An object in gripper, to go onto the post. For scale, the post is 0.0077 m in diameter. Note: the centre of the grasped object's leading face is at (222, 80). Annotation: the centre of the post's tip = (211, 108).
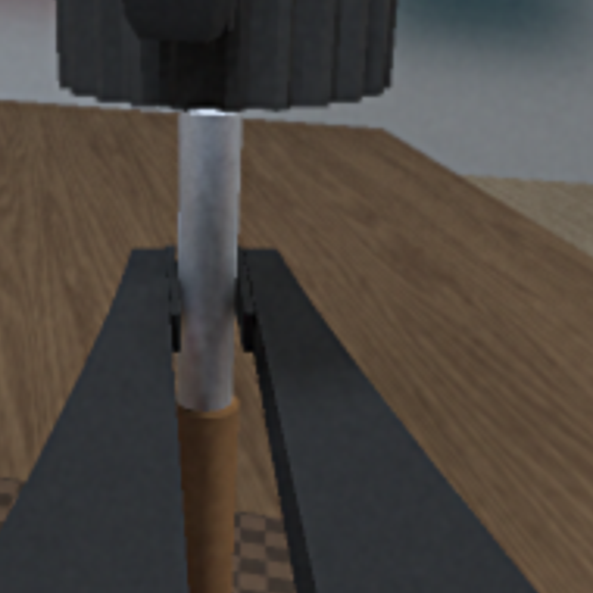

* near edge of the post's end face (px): (211, 115)
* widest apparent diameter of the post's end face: 62 px
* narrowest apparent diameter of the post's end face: 12 px
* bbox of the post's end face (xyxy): [180, 103, 242, 115]
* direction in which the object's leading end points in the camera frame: [0.01, 0.94, 0.34]
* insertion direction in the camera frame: [0.00, 0.94, 0.35]
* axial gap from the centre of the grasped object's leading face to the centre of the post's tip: 11.2 mm
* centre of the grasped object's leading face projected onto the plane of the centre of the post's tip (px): (218, 212)
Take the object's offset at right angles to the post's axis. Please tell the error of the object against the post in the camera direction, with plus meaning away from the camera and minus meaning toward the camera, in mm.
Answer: -45.1 mm
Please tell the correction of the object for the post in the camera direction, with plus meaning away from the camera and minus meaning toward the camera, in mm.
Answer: +45.1 mm
